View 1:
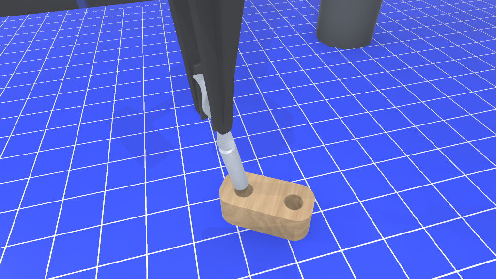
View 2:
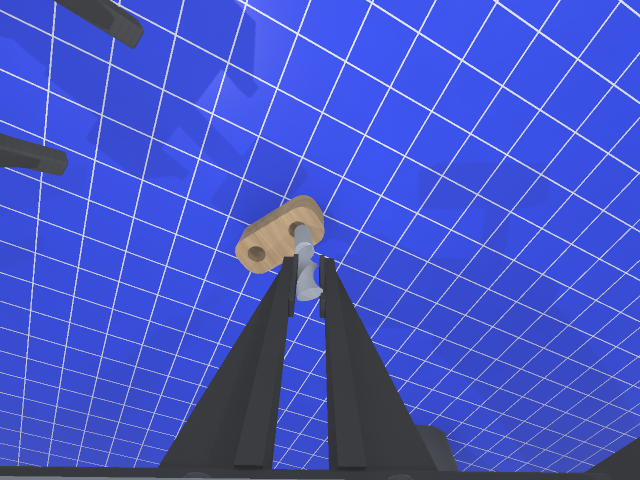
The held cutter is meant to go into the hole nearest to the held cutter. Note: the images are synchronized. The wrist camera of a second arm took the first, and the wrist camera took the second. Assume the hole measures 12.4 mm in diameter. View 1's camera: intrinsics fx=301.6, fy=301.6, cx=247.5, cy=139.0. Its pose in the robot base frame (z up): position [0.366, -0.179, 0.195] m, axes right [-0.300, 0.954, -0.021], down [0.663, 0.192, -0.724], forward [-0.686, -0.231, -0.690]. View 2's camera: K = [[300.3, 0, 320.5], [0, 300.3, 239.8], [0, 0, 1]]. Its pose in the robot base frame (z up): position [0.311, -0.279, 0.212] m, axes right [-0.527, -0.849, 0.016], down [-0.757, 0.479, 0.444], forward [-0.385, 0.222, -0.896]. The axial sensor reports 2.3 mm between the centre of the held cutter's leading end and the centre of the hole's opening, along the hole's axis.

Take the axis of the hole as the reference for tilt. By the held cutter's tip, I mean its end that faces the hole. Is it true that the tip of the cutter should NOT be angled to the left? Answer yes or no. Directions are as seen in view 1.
no
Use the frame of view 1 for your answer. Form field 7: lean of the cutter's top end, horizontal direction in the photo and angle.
Left, 10°
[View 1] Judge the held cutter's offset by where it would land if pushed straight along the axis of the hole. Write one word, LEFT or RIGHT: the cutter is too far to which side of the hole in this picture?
LEFT
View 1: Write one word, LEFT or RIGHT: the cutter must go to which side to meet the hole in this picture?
RIGHT
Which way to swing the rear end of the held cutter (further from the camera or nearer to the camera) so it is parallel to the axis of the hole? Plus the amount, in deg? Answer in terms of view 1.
further, 2°
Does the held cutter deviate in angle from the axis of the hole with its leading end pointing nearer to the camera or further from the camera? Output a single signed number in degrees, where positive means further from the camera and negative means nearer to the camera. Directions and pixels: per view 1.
2
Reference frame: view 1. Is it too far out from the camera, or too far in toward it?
Too far out from the camera, 2 mm.
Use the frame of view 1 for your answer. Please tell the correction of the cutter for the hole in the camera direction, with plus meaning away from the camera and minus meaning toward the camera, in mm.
-2 mm
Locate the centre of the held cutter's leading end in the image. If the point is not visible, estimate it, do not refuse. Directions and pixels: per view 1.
(241, 184)
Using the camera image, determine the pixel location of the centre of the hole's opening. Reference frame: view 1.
(243, 189)
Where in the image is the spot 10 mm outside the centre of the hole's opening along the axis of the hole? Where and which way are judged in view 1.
(243, 180)
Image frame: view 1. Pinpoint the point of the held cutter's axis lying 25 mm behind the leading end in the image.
(232, 162)
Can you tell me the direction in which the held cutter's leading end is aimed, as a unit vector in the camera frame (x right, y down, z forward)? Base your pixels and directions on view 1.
[0.19, 0.68, 0.71]
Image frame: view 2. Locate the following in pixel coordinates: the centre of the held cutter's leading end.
(302, 231)
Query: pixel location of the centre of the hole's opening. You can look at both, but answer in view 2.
(297, 230)
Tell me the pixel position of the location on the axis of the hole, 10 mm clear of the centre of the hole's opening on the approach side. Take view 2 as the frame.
(297, 236)
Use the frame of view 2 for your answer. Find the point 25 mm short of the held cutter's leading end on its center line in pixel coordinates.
(303, 243)
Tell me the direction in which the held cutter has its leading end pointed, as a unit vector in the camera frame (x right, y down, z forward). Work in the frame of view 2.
[-0.09, -0.29, 0.95]
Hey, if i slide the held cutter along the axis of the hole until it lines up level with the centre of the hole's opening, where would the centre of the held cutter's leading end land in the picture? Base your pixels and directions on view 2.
(302, 230)
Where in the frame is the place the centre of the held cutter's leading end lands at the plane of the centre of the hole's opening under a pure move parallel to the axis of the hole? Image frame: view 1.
(241, 186)
